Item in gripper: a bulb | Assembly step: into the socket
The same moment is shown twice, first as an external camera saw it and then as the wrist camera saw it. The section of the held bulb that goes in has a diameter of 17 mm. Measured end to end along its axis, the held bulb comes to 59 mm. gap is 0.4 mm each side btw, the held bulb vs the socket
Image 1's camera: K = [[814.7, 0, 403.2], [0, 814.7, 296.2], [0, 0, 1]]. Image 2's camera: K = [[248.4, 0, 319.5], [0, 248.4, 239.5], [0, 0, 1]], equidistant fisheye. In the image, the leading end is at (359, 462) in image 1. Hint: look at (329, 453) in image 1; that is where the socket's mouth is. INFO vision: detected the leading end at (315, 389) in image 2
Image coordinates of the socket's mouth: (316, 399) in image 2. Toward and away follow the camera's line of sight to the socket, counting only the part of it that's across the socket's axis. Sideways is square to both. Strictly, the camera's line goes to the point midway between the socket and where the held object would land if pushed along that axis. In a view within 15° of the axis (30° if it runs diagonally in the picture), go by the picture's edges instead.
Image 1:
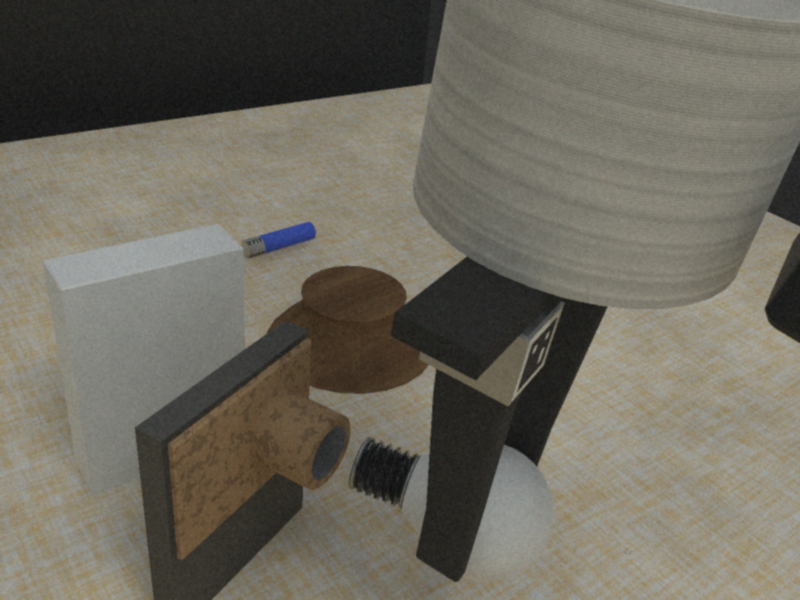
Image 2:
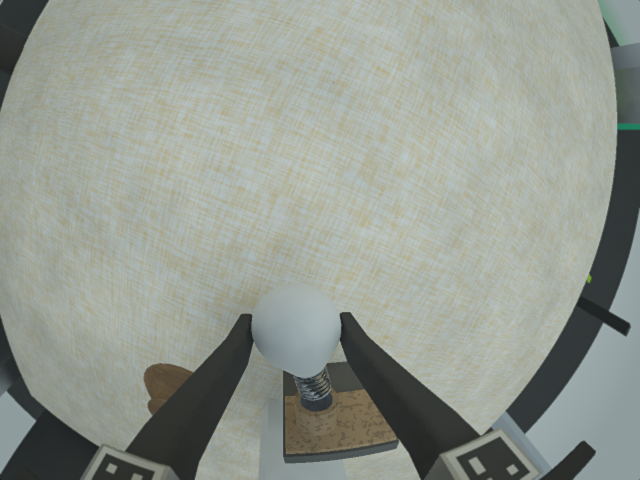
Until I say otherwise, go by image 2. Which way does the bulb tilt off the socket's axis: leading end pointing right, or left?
right
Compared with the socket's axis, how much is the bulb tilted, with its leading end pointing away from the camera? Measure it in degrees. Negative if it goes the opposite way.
-3
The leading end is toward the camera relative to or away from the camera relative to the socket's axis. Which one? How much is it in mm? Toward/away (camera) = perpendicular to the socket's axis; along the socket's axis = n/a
toward, 1.8 mm
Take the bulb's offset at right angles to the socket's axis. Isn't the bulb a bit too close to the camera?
Yes
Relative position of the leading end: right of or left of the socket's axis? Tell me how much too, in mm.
left, 0.3 mm
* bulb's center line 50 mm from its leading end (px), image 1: (520, 523)
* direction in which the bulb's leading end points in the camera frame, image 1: [-0.93, -0.31, 0.20]
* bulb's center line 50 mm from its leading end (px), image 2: (290, 305)
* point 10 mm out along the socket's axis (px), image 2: (316, 387)
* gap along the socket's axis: 10.5 mm
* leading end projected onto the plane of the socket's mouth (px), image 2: (315, 401)
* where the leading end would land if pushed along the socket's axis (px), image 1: (330, 447)
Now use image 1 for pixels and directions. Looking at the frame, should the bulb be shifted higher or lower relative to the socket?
Lower
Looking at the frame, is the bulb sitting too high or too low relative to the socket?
Too high
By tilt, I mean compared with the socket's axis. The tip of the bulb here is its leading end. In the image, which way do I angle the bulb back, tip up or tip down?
Tip up
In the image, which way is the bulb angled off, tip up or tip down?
Tip down
